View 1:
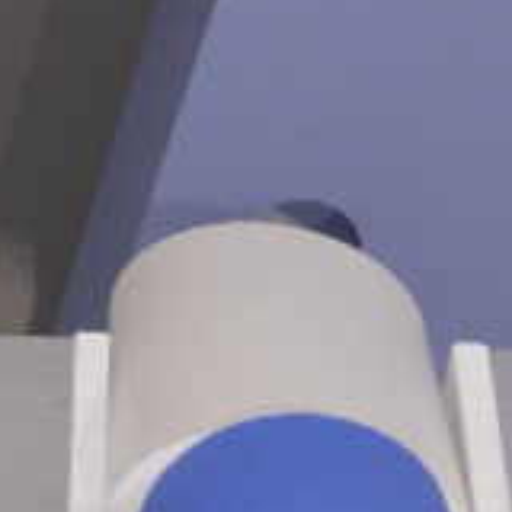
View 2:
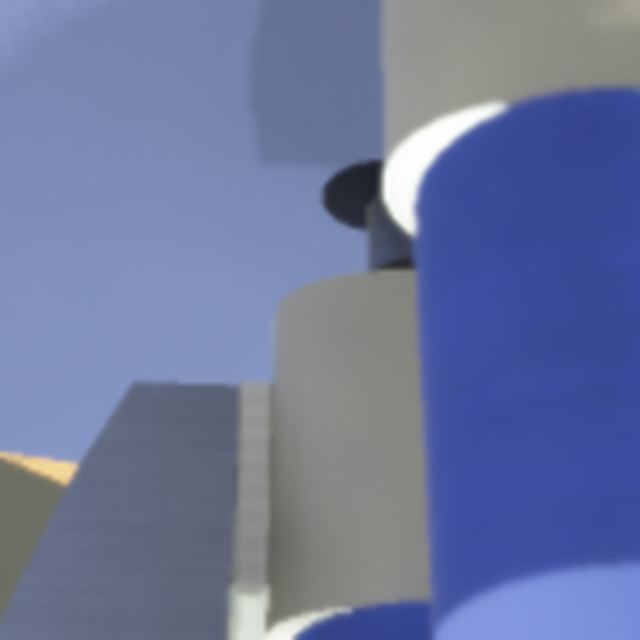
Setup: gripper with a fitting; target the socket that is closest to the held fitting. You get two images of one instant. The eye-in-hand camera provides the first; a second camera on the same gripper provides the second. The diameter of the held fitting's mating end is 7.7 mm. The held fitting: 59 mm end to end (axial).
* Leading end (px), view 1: (259, 252)
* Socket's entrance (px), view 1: (299, 253)
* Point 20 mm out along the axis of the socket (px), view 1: (321, 419)
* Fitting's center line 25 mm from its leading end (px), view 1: (281, 452)
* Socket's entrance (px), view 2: (381, 197)
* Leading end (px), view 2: (420, 202)
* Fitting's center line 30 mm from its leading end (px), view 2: (426, 588)
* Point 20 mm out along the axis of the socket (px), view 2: (382, 438)
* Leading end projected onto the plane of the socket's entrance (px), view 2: (420, 199)
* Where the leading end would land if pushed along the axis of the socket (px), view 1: (259, 250)
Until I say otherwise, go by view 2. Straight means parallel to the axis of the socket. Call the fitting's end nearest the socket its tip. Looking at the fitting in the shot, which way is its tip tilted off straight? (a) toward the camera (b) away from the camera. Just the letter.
a
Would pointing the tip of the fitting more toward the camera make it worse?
Yes
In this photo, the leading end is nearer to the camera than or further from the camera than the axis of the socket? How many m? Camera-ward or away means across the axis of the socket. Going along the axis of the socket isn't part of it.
0.000 m
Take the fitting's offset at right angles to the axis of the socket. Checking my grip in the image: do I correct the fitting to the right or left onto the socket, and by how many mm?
Left, 3 mm
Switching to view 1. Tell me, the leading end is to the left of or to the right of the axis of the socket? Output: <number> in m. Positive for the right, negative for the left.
-0.003
